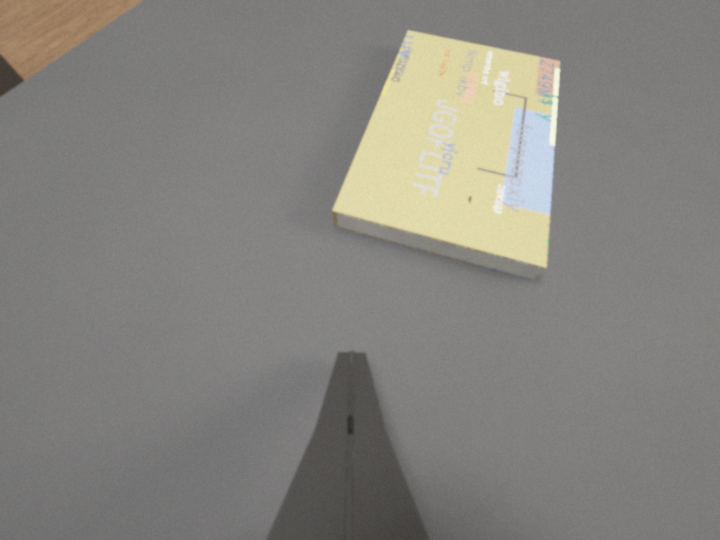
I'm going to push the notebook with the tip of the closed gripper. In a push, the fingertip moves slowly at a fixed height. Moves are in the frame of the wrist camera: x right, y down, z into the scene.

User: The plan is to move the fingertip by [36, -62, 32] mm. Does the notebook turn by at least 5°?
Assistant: No

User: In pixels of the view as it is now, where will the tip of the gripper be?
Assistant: [430, 209]
